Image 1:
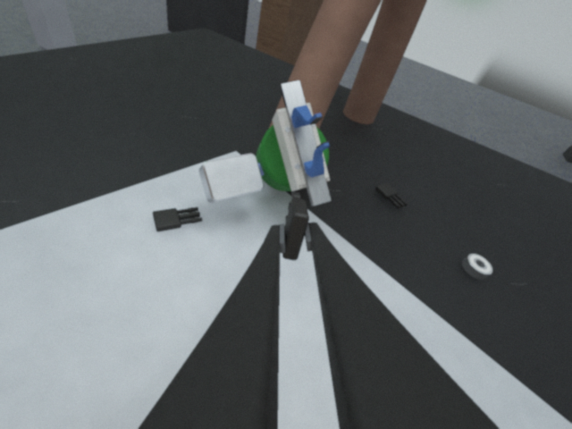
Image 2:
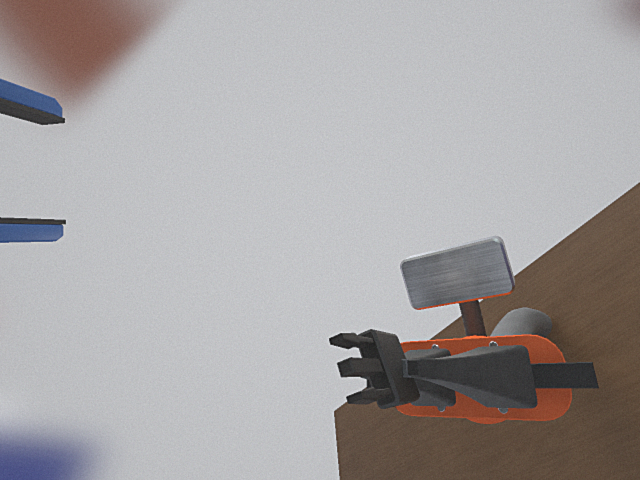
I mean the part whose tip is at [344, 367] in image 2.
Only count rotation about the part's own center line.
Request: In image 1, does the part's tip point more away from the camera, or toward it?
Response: Away
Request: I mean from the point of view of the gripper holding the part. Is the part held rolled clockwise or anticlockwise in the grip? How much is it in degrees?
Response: Clockwise, 18°
